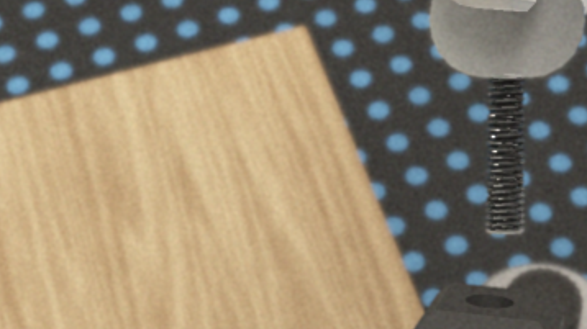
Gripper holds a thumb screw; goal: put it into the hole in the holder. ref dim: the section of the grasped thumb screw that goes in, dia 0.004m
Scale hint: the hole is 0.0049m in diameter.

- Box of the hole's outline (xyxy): [464, 294, 514, 308]
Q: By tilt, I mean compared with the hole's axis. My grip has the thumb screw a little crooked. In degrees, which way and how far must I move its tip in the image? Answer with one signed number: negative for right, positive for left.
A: 4°
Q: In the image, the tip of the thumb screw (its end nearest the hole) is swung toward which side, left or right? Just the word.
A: right
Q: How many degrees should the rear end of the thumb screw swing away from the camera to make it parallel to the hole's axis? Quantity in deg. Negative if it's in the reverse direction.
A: -3
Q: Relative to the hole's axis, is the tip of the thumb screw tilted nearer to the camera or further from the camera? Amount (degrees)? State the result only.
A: 3° nearer
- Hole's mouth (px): (489, 301)
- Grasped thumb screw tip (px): (505, 231)
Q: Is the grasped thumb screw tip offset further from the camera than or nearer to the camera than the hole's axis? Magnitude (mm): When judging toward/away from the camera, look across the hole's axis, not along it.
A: 2 mm further
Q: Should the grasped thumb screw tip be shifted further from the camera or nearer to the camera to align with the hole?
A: Nearer
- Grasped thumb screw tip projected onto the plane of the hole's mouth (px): (499, 297)
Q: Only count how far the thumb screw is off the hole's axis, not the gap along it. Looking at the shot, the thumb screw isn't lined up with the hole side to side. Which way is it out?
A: Right
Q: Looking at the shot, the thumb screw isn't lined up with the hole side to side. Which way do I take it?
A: Left
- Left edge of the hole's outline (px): (464, 299)
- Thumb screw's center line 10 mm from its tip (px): (506, 125)
